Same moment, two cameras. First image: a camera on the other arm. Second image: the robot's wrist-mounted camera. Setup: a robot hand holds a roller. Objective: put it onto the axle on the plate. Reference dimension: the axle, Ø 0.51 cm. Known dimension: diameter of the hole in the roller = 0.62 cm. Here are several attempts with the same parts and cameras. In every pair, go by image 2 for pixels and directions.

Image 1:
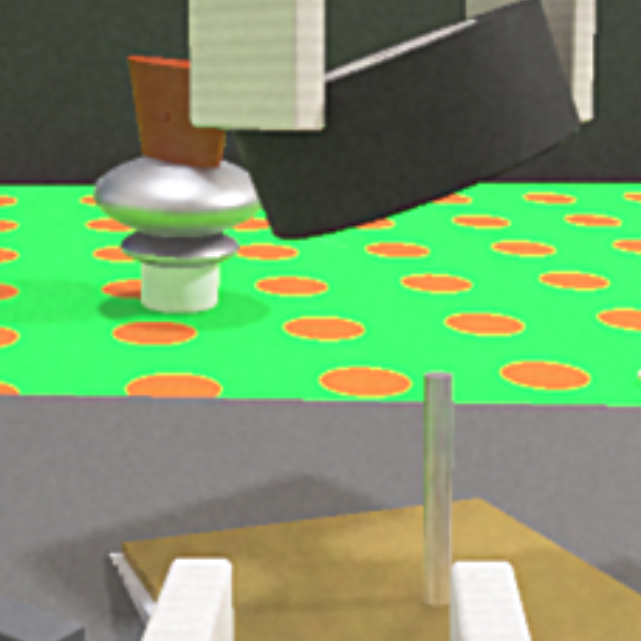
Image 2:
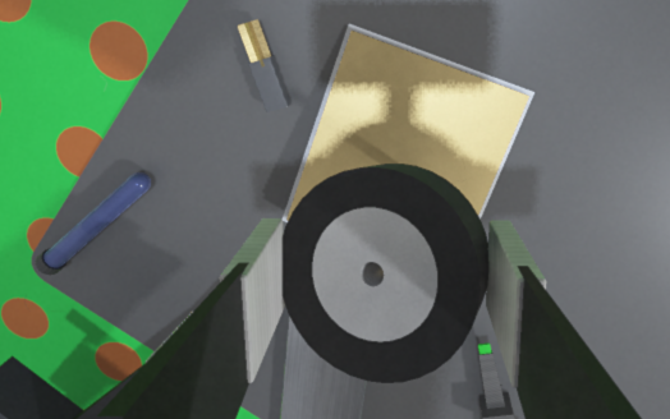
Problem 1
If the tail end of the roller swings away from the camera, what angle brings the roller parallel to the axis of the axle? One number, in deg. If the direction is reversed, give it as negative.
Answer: 12.6
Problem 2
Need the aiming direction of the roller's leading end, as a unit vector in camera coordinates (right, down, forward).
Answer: [0.32, 0.01, 0.95]
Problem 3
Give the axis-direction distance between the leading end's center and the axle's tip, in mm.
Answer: 33.9 mm

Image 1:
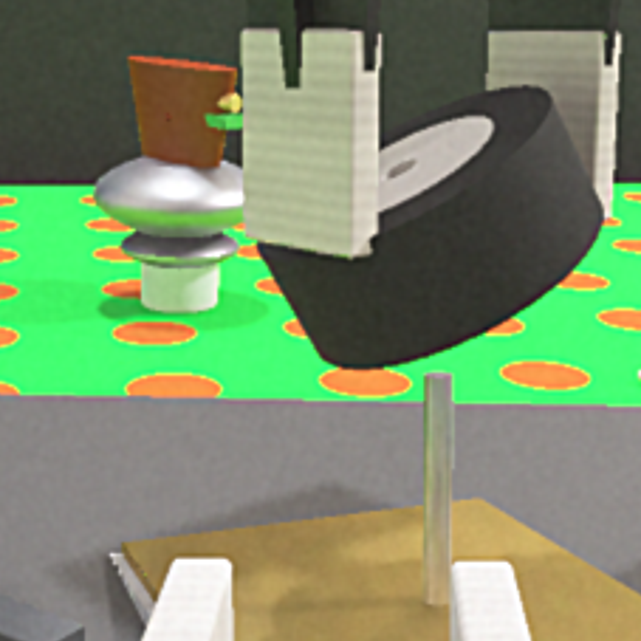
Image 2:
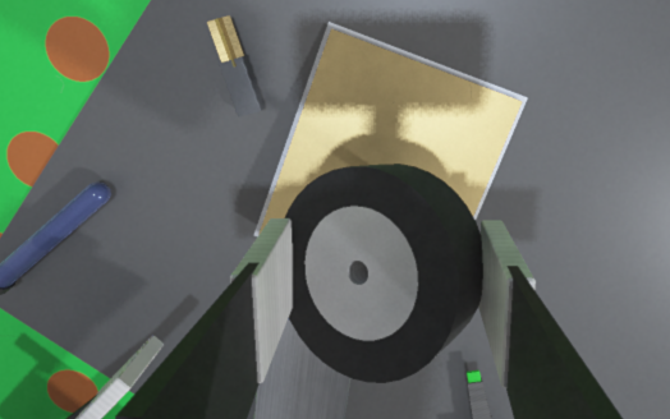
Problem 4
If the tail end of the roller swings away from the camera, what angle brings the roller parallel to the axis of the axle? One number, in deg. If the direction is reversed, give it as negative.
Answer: 12.3
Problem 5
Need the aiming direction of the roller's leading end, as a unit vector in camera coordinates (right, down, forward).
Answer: [0.48, 0.03, 0.88]
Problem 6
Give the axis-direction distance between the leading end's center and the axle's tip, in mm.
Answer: 17.1 mm

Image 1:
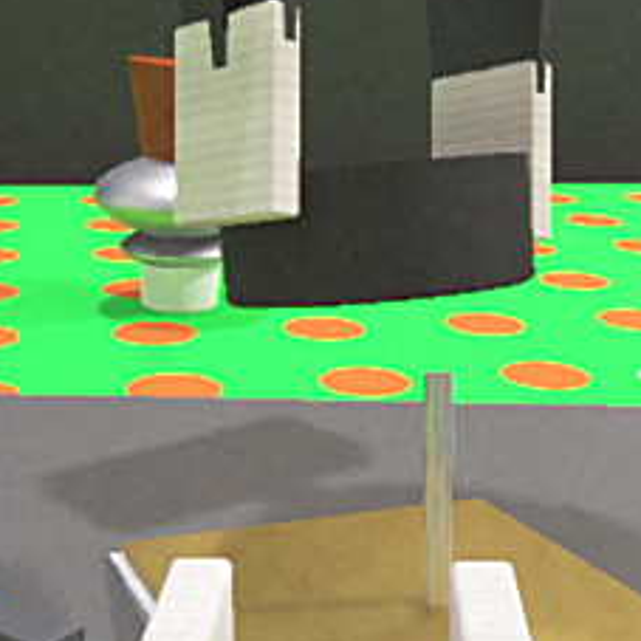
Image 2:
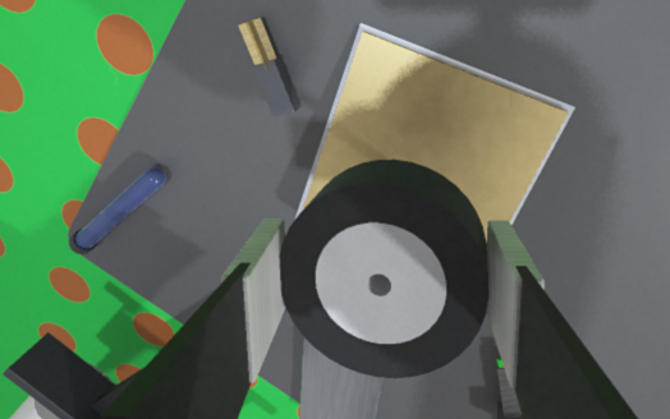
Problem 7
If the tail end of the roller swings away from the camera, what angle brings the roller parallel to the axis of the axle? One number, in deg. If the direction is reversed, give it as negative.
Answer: 6.2
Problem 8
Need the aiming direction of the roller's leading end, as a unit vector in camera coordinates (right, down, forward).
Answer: [0.18, -0.22, 0.96]
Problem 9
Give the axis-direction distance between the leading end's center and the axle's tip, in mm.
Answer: 14.2 mm

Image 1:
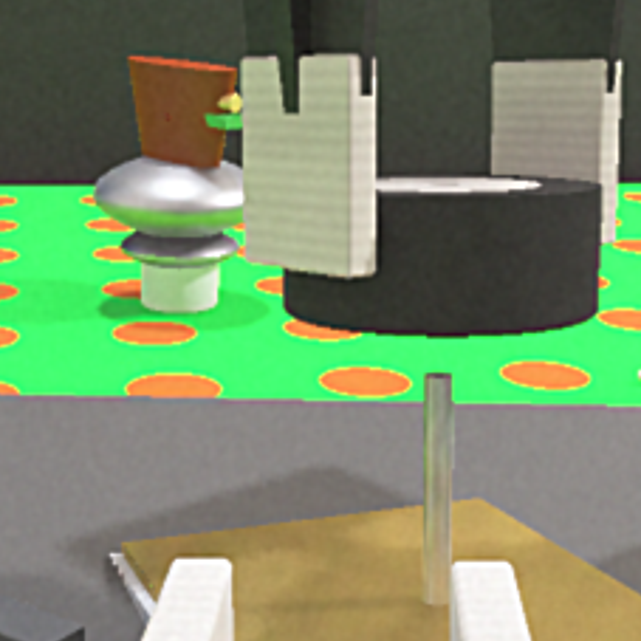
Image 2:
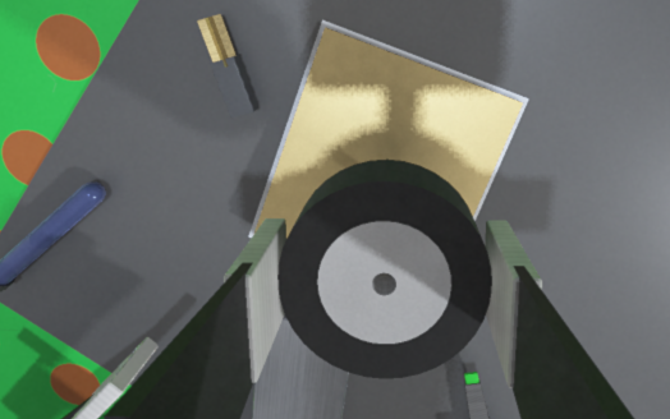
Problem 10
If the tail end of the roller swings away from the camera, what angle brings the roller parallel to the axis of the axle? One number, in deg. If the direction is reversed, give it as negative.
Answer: 0.0
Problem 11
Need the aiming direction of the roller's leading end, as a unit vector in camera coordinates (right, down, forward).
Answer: [0.03, -0.20, 0.98]
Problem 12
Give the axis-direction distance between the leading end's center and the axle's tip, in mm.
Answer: 11.3 mm

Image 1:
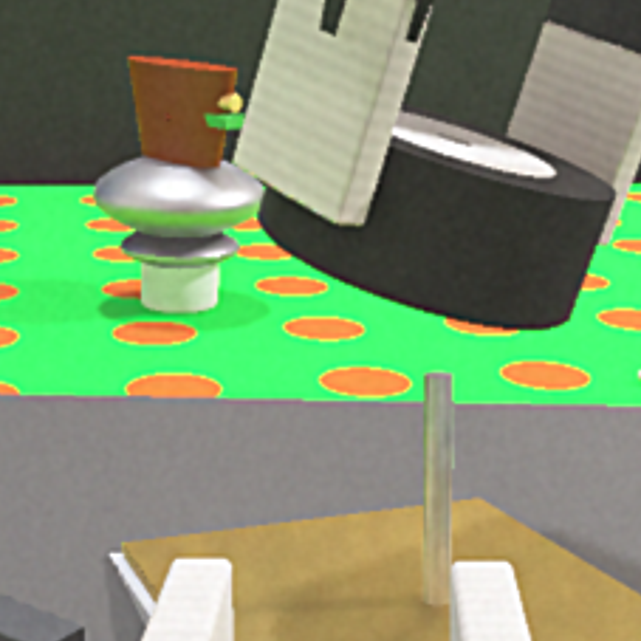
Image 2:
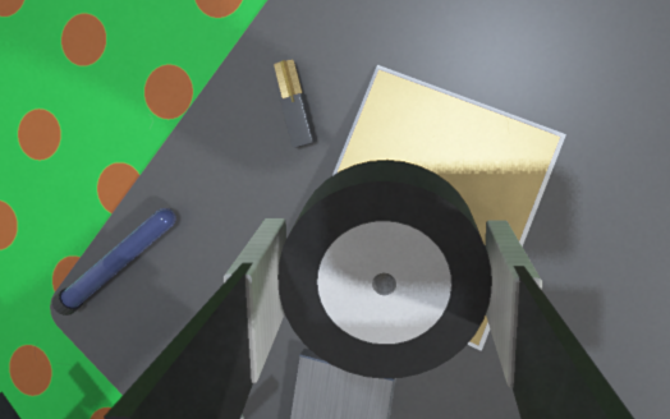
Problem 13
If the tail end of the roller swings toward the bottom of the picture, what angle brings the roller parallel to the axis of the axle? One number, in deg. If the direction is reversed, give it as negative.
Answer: -17.1
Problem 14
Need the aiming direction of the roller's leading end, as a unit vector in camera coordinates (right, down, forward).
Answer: [0.03, -0.20, 0.98]
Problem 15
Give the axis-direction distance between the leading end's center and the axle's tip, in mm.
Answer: 20.2 mm

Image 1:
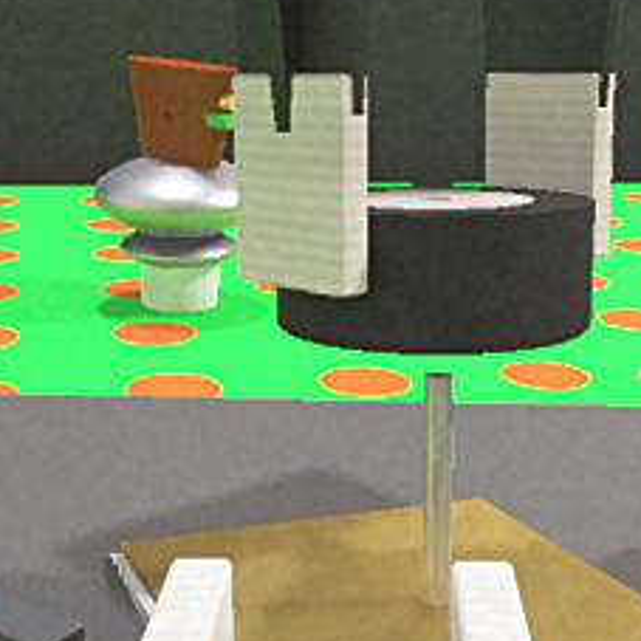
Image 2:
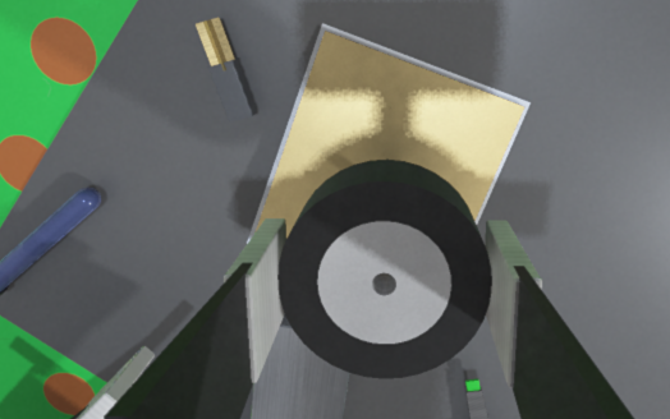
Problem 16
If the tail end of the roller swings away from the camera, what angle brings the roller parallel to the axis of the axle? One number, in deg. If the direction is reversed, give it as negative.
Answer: -0.5
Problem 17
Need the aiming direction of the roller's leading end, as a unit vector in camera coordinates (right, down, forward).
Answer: [0.03, -0.20, 0.98]
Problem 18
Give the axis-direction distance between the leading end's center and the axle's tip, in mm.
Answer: 8.8 mm
